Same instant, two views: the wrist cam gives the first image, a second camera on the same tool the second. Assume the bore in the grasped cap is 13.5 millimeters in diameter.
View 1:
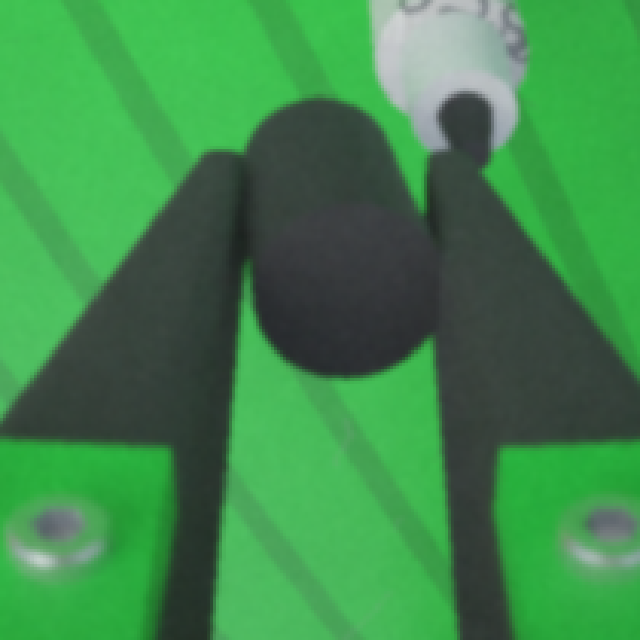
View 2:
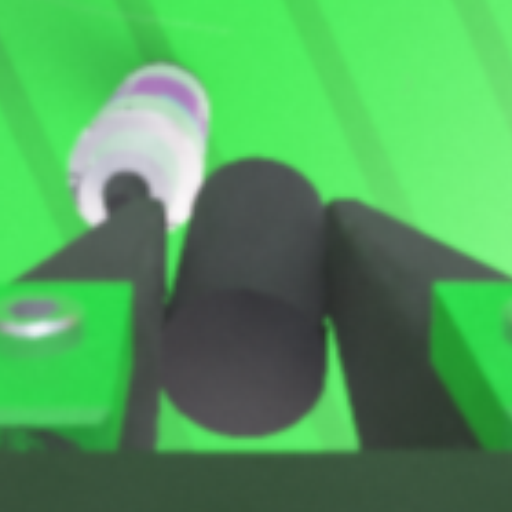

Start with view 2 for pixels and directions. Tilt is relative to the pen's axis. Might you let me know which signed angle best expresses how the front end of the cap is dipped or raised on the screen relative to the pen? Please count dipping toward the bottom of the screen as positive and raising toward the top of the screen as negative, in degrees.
-13.3°

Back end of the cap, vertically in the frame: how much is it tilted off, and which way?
13.3°, down

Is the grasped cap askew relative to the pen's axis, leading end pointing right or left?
Right
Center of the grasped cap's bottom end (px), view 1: (317, 169)
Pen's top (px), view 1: (473, 157)
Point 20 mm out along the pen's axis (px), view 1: (498, 276)
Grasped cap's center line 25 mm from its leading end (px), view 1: (343, 270)
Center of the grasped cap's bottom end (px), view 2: (258, 218)
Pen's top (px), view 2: (120, 209)
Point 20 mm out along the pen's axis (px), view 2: (102, 253)
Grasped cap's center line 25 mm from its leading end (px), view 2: (244, 337)
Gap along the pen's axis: 2.5 mm
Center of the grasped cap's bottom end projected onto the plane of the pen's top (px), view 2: (257, 213)
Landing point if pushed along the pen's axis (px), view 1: (317, 156)

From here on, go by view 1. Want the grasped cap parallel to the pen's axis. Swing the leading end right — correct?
Yes

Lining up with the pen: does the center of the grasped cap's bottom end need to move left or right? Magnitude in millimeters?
Right, 15.6 mm

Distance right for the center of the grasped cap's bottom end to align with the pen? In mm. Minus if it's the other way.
15.6
